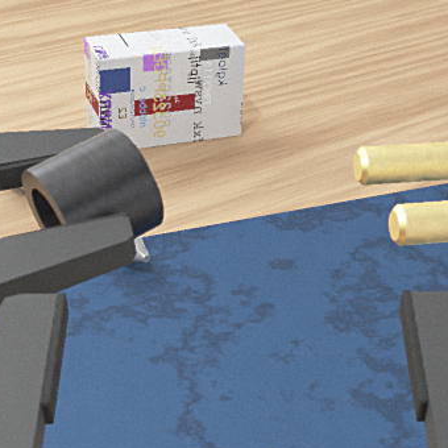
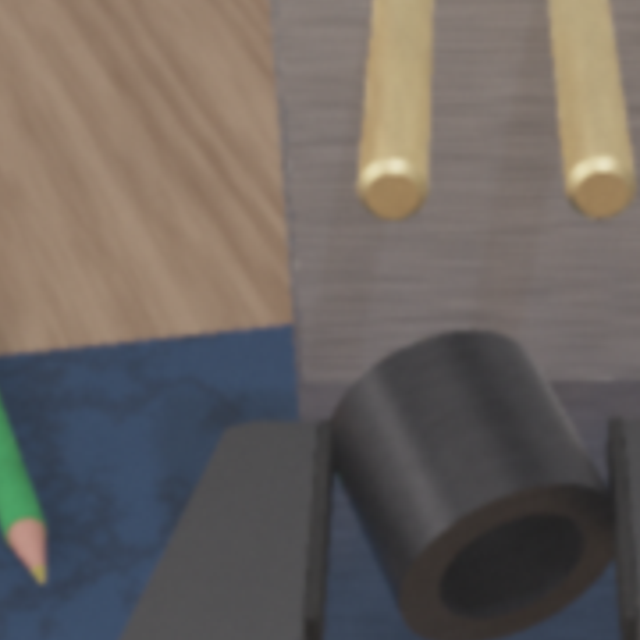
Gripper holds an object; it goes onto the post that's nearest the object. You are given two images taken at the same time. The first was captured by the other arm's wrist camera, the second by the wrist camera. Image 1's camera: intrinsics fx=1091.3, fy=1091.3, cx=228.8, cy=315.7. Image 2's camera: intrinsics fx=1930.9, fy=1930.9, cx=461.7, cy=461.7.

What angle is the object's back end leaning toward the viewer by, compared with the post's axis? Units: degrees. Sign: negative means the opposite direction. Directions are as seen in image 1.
13

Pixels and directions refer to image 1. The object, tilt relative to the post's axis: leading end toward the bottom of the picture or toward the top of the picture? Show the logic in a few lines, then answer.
Leading end at (135,177)
10 mm back along its center line: (87,202)
If it were straight, that would be at (78,180)
The difference has a component of 21.7 px toward the bottom of the picture
At about 5.75 px/mm, that's 21.7 / 5.75 = 3.8 mm
Its back end leans asin(3.8 / 10) = 22° that way, so its leading end points toward the top of the picture
=> Up

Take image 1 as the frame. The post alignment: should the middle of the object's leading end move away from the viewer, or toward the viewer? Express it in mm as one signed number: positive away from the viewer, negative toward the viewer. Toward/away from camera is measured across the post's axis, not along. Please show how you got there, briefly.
Image 1: leading end at (135,177), post at (357,166)
Image 2: leading end at (432,411), post at (392,195)
Let g be the gap along the axis, d the offset away from image 1's camera, and s the offset downward in image 1
s ≈ -0.6 mm
In image 1 it looks 39.2 mm out along the axis: 0.95 g + 0.31 d = 39.2
In image 2 it looks 4.4 mm across the axis (right is positive): -0.83 d + 0.56 s = 4.4
Solving: g = 43.1 mm, d = -5.7 mm
=> 5.7
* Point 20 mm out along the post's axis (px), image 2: (386,298)
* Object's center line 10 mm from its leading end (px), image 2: (477,498)
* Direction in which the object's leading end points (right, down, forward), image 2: [-0.37, -0.72, 0.59]
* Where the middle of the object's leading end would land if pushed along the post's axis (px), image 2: (437,165)
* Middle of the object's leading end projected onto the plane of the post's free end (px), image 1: (367,162)

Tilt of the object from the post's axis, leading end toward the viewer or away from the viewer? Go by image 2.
Toward

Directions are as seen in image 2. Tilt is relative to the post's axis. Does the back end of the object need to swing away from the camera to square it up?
No
